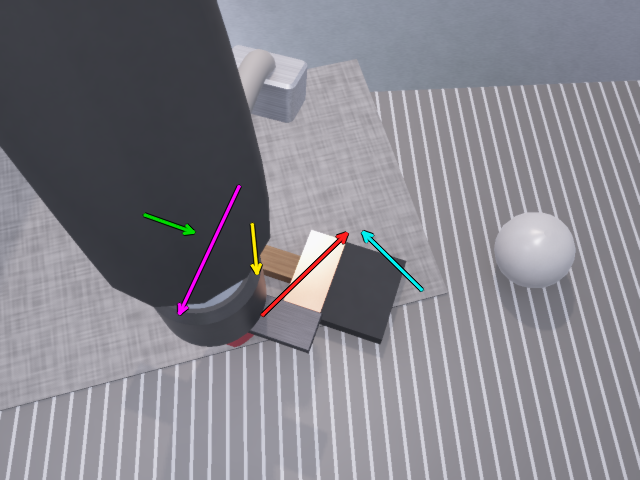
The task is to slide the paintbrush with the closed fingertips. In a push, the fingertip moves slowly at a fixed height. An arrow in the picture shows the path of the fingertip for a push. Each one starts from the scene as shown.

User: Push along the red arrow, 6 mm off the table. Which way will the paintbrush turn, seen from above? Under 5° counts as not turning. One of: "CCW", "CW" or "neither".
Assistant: CW

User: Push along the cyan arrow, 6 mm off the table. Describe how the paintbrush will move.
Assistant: It slides, and turns counterclockwise by about 25° (seen from above).

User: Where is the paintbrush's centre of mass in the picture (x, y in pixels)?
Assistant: (308, 273)

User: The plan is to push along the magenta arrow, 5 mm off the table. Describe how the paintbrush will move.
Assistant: It slides, and turns counterclockwise by about 40° (seen from above).

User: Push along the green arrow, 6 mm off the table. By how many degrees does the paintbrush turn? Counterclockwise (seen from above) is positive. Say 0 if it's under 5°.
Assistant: 0
